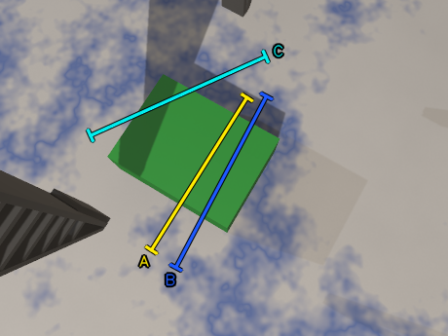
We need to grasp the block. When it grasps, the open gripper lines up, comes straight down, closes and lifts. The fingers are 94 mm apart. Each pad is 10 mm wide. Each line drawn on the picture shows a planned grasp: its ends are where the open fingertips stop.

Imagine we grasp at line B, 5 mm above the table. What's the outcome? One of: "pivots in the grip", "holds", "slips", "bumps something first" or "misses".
holds
